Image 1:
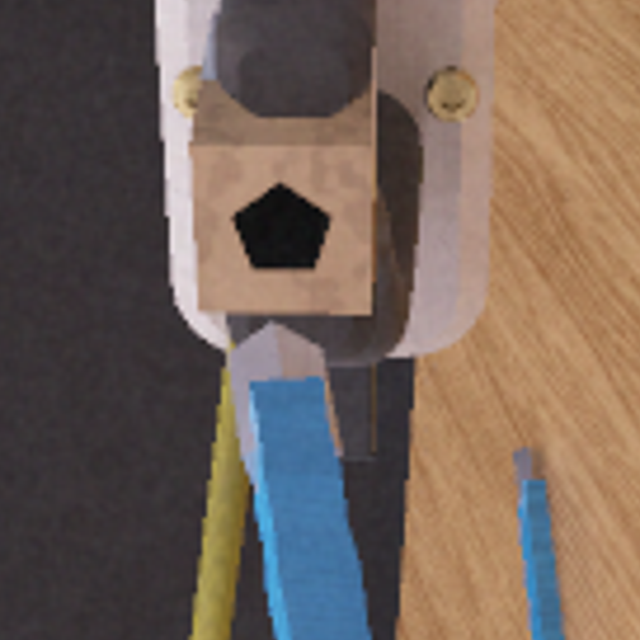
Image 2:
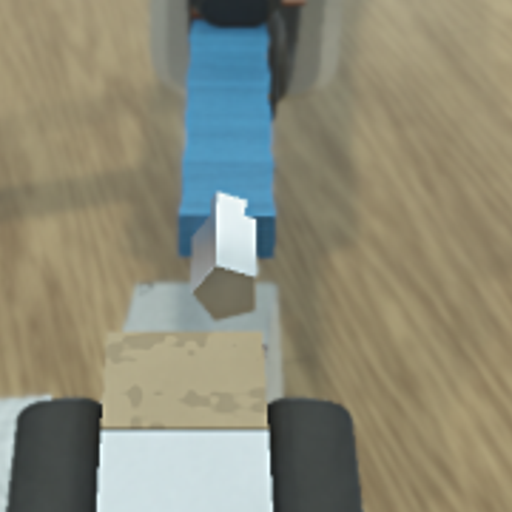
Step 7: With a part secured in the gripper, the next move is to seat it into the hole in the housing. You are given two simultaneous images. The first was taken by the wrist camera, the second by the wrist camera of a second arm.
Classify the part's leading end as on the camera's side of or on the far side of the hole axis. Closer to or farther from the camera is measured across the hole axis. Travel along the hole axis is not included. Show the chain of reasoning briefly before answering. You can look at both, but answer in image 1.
Image 1: tip at (274, 362), hole at (282, 231)
Image 2: tip at (226, 293), hole at (184, 385)
Let g be the gap along the axis, d the offset away from image 1's camera, and s the offset to the right in image 1
s ≈ 0.3 mm
In image 1 it looks 8.4 mm out along the axis: 0.44 g + 0.9 d = 8.4
In image 2 it looks 8.1 mm out along the axis: 0.69 g + 0.08 d - 0.72 s = 8.1
Solving: g = 11.6 mm, d = 3.6 mm
Answer: far side
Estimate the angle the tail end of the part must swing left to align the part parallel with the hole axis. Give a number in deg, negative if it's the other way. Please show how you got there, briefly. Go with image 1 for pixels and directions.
Tip at (274, 362)
20 mm back along its center line: (303, 534)
If it were straight, that would be at (259, 528)
The difference has a component of 44.8 px right
At about 17.01 px/mm, that's 44.8 / 17.01 = 2.6 mm
Its tail end leans asin(2.6 / 20) = 7° that way, so its tip points left
Answer: +7
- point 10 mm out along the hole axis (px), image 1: (275, 300)
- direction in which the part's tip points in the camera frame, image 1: [-0.13, -0.63, 0.76]
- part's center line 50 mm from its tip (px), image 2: (228, 57)
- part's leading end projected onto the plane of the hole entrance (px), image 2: (229, 384)
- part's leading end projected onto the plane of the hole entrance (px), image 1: (281, 280)
